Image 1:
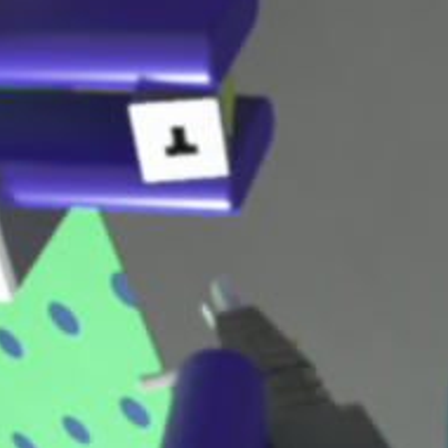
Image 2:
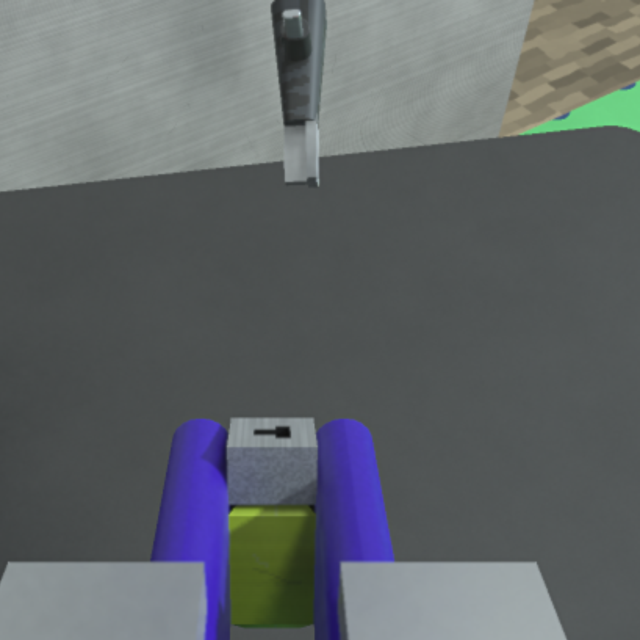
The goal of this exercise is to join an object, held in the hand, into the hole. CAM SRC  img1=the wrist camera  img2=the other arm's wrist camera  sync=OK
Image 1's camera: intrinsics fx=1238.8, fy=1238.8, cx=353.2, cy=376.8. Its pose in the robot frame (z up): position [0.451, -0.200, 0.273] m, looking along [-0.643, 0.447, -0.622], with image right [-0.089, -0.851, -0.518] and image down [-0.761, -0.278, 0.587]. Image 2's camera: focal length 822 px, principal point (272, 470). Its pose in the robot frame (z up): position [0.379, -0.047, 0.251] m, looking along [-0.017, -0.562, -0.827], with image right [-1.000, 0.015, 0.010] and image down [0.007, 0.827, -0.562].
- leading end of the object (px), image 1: (218, 292)
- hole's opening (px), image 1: (179, 141)
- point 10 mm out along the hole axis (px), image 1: (173, 183)
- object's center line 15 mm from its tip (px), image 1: (264, 370)
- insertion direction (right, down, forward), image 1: [-0.03, -0.64, 0.77]
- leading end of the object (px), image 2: (301, 183)
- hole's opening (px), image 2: (272, 432)
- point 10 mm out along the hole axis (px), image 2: (272, 349)
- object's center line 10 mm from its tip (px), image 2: (300, 93)
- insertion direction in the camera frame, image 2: [0.00, 0.92, 0.38]
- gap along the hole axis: 27.8 mm
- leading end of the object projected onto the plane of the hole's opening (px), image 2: (298, 416)
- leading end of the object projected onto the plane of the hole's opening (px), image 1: (229, 161)
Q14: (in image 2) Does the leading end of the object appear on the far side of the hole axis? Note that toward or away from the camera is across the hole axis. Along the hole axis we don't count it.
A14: yes
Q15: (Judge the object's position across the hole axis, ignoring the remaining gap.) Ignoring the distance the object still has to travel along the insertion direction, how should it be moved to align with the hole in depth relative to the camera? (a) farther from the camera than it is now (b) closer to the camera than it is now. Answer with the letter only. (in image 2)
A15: b
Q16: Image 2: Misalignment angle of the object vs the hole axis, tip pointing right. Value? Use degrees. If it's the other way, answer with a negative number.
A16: 1
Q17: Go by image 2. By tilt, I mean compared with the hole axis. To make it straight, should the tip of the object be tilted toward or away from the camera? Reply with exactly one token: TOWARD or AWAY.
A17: AWAY
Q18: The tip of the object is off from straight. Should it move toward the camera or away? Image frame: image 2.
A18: away
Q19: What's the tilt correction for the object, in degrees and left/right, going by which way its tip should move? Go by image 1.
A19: 20° right
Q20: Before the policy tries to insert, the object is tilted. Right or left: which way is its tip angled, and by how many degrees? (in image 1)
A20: Left, 20 degrees
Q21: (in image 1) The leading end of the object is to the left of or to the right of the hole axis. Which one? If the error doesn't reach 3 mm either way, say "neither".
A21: right
